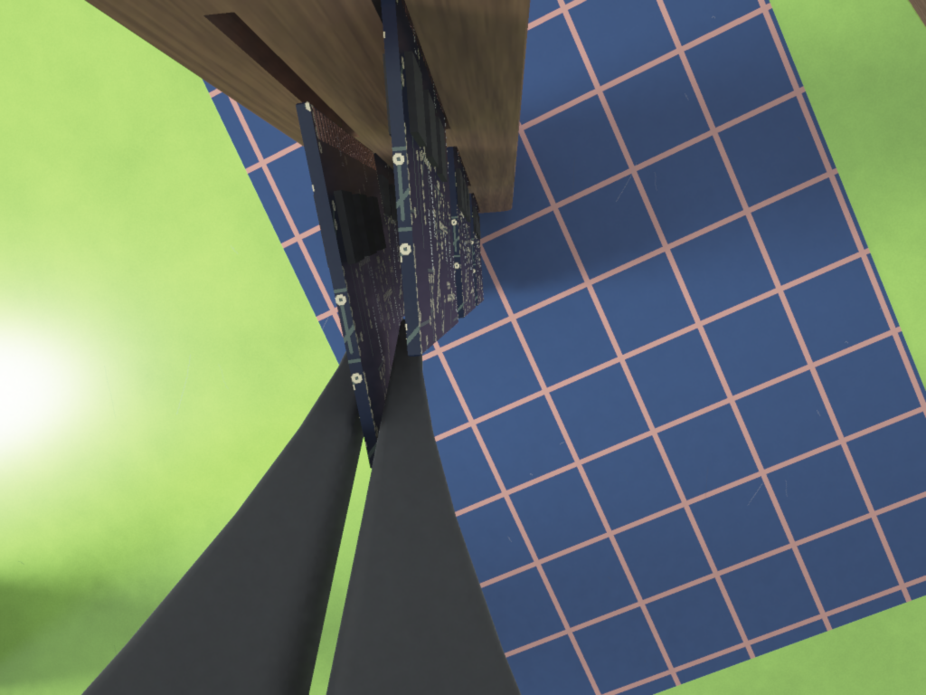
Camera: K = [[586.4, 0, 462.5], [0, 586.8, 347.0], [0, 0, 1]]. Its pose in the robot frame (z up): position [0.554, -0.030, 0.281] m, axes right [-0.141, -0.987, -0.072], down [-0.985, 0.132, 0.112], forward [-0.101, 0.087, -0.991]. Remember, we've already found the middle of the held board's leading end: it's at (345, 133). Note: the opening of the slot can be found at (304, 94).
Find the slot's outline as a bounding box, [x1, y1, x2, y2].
[203, 12, 359, 138]

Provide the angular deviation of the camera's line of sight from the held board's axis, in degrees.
82°

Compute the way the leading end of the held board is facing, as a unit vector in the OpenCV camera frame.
[-0.15, -0.96, -0.22]

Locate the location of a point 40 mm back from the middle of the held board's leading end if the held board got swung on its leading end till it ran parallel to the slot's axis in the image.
(365, 378)

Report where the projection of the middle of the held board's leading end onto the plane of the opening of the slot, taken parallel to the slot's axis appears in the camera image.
(341, 90)

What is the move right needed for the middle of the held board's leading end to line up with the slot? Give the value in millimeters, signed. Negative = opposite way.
-6

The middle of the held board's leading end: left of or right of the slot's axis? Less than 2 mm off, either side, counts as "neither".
right

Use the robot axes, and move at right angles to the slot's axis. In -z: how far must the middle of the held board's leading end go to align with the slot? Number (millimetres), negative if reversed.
0

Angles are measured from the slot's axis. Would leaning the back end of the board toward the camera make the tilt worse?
No

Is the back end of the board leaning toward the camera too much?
No

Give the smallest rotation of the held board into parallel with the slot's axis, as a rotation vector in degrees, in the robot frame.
[1, 7, -5]

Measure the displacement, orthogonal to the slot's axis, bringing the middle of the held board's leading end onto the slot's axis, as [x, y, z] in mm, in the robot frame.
[0.5, 6.0, 0.0]

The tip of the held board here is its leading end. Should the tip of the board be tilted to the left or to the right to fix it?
The tip should be tilted to the right.

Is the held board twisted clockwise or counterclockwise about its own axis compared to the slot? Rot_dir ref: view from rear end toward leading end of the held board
clockwise

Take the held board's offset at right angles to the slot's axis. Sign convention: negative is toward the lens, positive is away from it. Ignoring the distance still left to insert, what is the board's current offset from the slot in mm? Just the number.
-2

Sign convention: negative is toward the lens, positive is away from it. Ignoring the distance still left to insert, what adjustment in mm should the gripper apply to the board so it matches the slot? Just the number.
2
